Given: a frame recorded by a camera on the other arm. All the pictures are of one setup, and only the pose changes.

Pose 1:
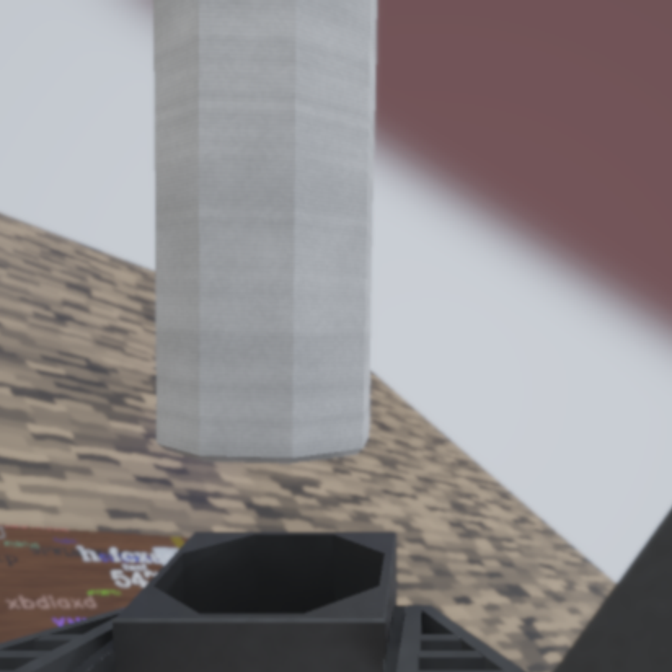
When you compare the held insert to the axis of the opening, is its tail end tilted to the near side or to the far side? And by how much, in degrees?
Far side, 3°

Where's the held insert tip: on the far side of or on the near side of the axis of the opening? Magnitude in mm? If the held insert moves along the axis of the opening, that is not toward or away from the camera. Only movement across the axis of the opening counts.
Far side, 6.5 mm

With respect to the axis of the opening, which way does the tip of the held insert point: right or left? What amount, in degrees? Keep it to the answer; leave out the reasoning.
Left, 2°

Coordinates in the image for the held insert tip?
[268, 446]

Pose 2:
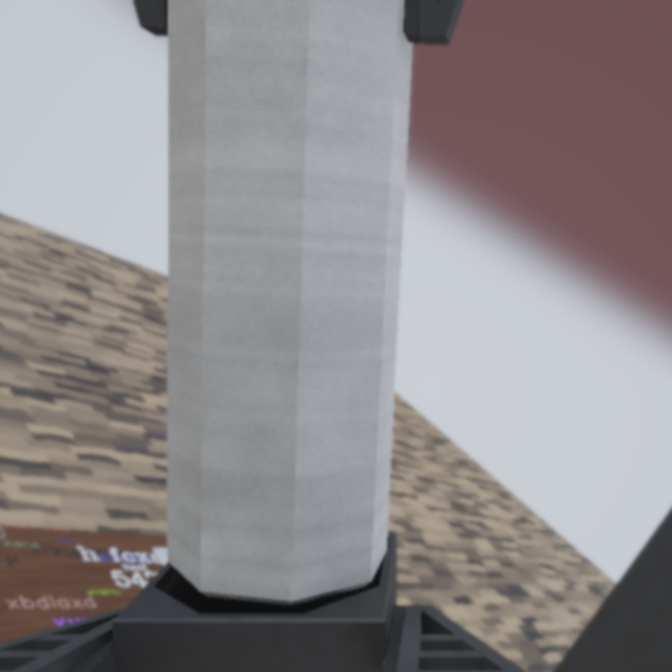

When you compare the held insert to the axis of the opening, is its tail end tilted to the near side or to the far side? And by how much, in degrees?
Near side, 2°

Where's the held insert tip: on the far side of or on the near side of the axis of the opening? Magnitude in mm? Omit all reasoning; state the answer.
Far side, 0.2 mm

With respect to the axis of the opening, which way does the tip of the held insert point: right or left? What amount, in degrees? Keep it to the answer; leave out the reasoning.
Left, 3°

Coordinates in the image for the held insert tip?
[280, 561]

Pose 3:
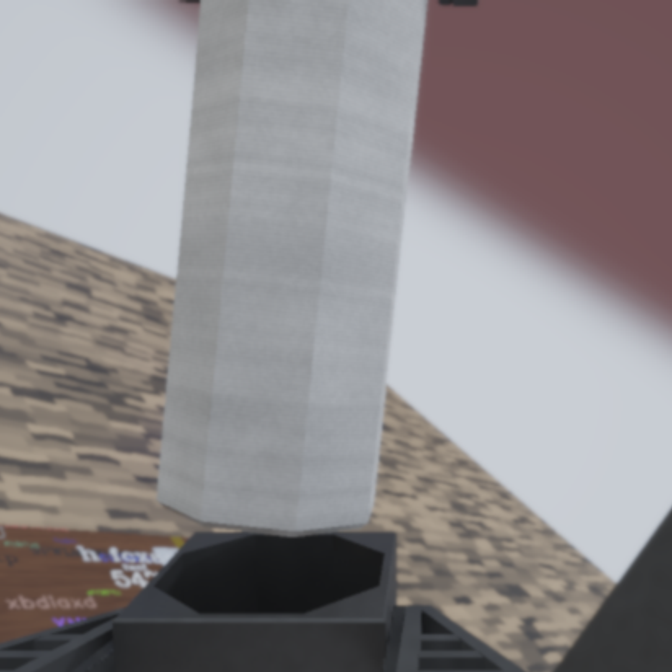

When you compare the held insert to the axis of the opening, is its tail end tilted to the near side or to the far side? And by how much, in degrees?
Far side, 3°

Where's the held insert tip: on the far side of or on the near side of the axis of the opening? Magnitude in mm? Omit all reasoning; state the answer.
Far side, 0.9 mm

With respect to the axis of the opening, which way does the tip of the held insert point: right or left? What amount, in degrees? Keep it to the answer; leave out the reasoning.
Left, 7°

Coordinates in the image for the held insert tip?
[270, 509]
